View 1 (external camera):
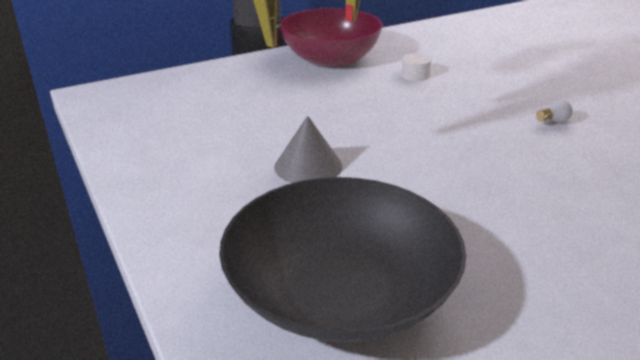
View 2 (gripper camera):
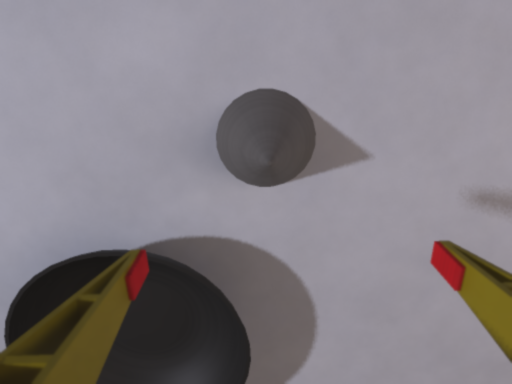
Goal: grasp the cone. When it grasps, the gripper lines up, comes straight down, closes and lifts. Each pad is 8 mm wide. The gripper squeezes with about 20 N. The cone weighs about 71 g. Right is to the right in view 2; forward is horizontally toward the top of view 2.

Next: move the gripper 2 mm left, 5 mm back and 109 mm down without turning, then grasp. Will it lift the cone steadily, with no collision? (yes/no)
no
